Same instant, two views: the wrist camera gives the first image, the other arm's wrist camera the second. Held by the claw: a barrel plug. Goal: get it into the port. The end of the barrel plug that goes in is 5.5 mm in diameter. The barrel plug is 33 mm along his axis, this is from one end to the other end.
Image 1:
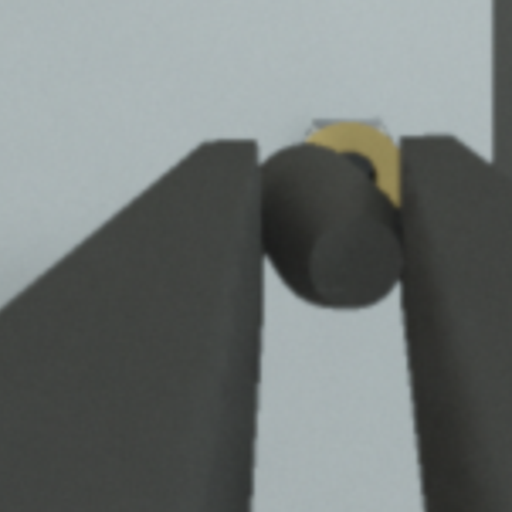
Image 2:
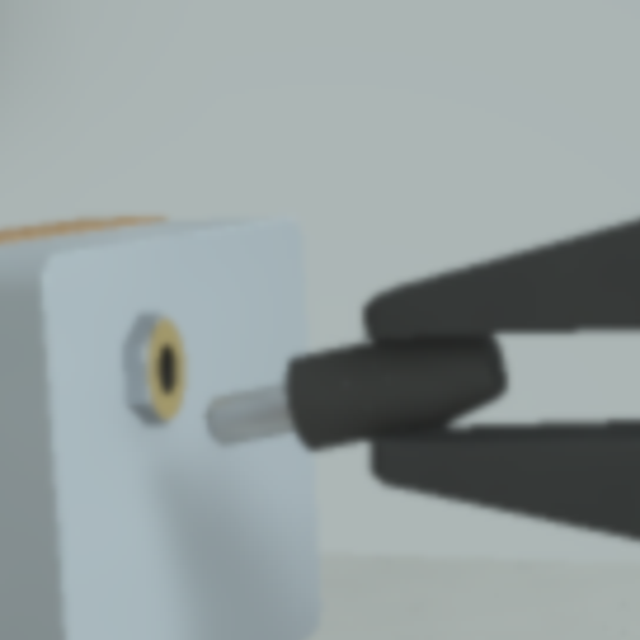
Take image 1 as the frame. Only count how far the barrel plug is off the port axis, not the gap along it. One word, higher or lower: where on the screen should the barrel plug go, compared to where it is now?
lower
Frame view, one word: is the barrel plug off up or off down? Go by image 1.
up
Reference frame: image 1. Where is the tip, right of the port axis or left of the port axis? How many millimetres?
left, 6.0 mm
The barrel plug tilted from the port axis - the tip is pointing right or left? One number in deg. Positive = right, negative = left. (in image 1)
-10
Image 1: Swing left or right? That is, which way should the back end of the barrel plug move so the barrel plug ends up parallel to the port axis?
left
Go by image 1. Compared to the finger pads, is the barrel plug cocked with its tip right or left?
left
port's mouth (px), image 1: [348, 179]
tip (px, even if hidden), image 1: [285, 180]
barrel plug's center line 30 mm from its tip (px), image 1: [348, 253]
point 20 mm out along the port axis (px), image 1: [352, 225]
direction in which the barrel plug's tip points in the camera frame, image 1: [-0.20, -0.19, 0.96]
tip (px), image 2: [213, 423]
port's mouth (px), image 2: [167, 369]
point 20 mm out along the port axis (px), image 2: [337, 366]
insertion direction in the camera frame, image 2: [-0.95, -0.01, 0.31]
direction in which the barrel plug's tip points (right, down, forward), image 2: [-0.92, 0.17, 0.34]
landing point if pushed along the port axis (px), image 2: [166, 423]
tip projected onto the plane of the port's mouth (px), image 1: [286, 169]
